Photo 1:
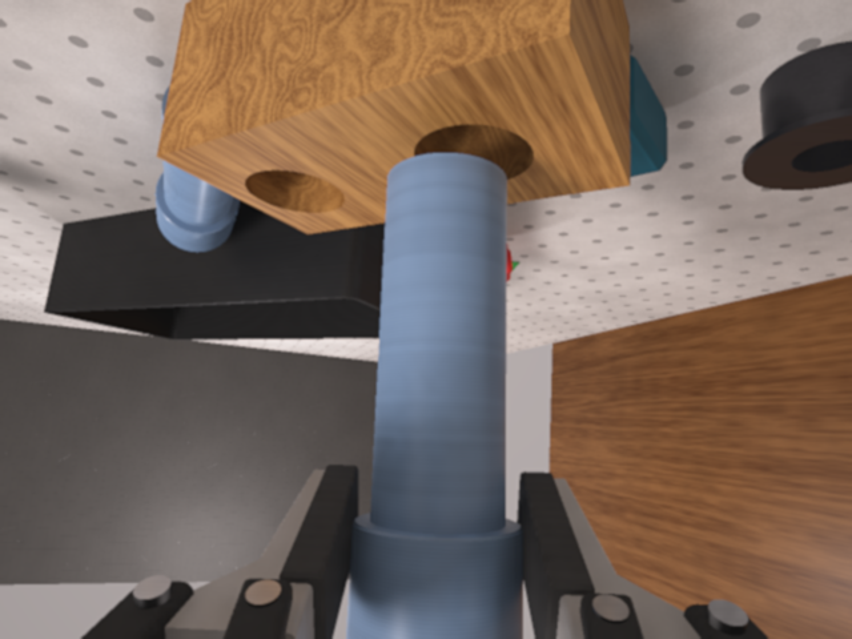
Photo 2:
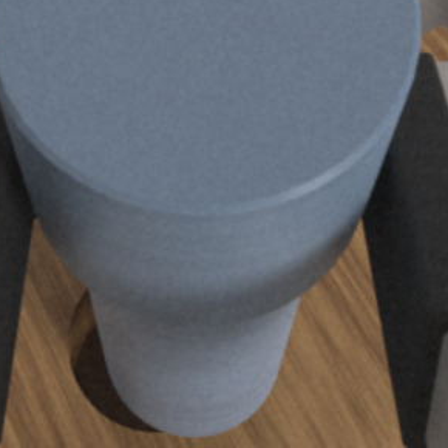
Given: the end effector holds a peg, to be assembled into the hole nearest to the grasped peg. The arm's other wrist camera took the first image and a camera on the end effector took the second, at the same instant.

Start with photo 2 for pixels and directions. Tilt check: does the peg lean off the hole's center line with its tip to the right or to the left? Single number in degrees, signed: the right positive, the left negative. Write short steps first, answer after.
Tip at (192, 344)
50 mm back along its center line: (195, 230)
If it were straight, that would be at (213, 231)
The difference has a component of 17.9 px to the left
At about 8.95 px/mm, that's 17.9 / 8.95 = 2.0 mm
Its tail end leans asin(2.0 / 50) = 2° that way, so its tip points to the right
So: 2
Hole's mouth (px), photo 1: (473, 157)
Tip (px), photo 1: (446, 182)
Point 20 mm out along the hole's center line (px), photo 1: (468, 241)
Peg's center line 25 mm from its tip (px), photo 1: (443, 292)
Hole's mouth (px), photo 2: (154, 340)
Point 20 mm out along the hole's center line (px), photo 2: (157, 304)
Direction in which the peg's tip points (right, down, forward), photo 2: [0.02, 0.52, 0.85]
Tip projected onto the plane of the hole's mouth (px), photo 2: (190, 356)
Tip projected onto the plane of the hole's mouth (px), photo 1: (449, 150)
